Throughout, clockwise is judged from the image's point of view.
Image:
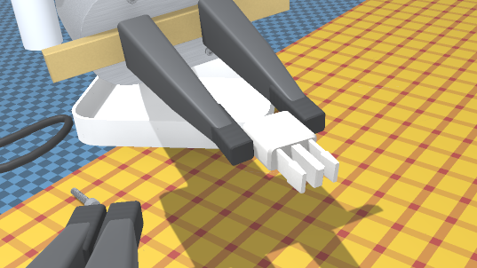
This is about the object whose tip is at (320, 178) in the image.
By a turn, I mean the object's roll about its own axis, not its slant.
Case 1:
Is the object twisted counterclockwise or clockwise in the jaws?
clockwise
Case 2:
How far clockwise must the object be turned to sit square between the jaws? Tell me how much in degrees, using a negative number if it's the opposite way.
-7
